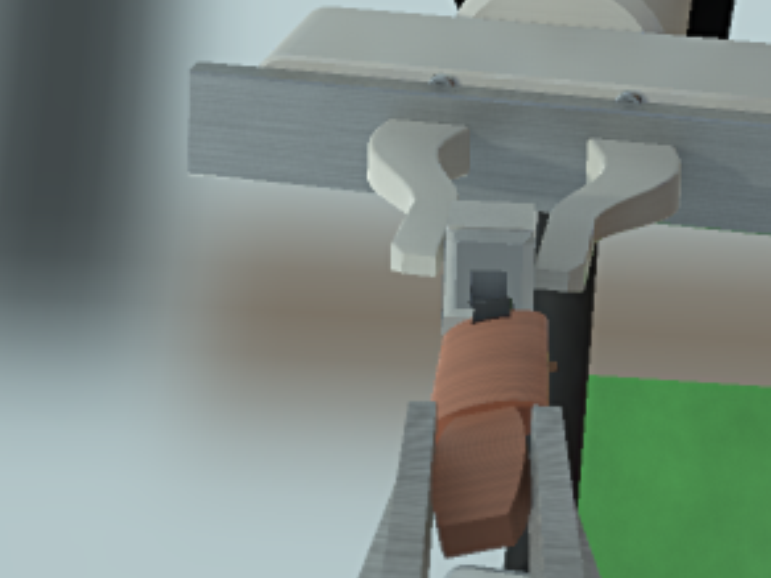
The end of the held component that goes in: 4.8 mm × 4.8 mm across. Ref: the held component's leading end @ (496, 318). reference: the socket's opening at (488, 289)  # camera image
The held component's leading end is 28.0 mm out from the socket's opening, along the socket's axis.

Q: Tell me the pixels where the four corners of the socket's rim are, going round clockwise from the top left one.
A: (470, 269), (507, 271), (505, 309), (469, 307)
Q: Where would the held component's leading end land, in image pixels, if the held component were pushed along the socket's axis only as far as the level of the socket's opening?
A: (499, 252)
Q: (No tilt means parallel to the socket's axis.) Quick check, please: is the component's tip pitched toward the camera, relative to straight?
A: No
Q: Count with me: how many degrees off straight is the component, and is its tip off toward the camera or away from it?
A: 2 degrees, away from the camera.
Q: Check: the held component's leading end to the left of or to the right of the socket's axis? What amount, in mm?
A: right, 1.3 mm
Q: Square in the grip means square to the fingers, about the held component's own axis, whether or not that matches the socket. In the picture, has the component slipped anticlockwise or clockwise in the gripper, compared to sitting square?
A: anticlockwise
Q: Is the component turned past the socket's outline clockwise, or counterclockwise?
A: counterclockwise
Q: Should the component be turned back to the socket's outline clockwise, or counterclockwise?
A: clockwise
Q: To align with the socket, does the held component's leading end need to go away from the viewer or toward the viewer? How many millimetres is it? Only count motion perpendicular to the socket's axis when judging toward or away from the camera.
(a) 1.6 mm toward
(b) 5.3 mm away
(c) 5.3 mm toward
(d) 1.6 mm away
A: b
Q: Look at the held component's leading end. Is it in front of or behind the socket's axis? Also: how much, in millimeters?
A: in front, 5.3 mm
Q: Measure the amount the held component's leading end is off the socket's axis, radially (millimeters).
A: 5.4 mm
